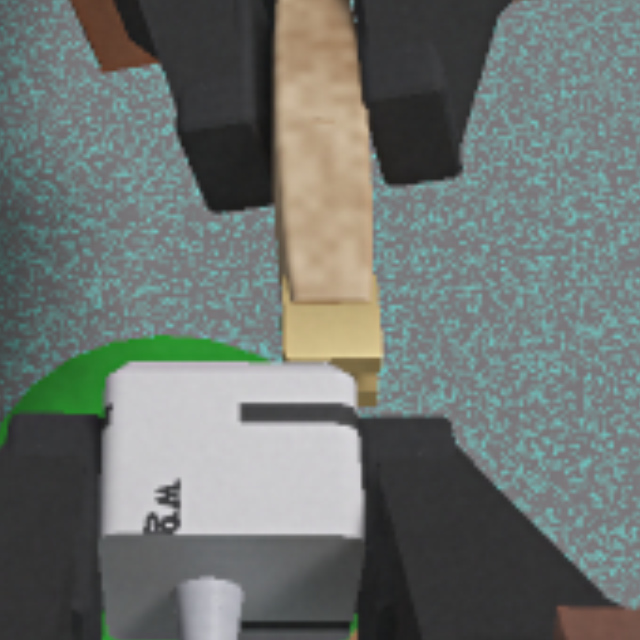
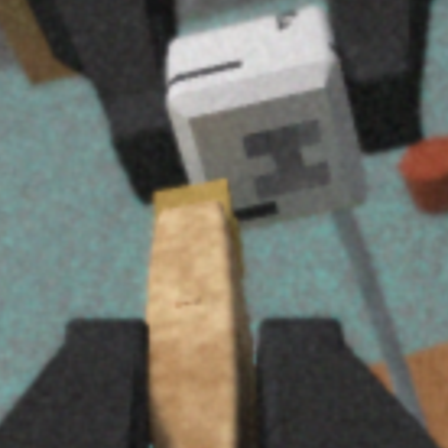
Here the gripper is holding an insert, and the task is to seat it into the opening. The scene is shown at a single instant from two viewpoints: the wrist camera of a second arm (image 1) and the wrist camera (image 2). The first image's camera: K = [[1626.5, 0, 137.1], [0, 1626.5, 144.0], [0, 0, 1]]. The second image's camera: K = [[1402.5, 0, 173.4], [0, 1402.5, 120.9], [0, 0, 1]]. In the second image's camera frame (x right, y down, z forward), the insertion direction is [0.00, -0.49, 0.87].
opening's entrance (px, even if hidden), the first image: [206, 413]
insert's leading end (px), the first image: [332, 382]
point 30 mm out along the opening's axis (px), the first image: [206, 139]
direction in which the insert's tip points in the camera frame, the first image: [-0.03, 0.77, -0.64]
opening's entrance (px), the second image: [287, 160]
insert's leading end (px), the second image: [198, 214]
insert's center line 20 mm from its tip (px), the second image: [202, 325]
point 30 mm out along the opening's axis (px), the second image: [310, 324]
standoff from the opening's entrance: 4 mm
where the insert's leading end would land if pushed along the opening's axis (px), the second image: [198, 194]
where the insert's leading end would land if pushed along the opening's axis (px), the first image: [335, 425]
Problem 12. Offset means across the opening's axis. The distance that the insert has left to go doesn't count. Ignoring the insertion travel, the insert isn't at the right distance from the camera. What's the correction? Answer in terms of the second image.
Bring it closer to the camera.
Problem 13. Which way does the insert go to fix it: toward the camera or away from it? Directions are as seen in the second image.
Toward the camera, 4 mm.
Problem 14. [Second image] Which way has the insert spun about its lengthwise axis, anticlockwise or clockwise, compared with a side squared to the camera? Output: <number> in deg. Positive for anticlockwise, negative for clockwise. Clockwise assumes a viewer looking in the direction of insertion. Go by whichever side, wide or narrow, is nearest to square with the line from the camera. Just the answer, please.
11
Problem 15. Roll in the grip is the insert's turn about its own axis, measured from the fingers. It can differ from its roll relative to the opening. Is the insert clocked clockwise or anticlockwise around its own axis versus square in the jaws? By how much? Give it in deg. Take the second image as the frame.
13° anticlockwise
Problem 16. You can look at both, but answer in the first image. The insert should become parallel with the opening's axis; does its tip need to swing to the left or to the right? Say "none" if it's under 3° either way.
none
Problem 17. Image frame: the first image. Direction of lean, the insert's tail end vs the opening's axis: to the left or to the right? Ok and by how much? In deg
0°
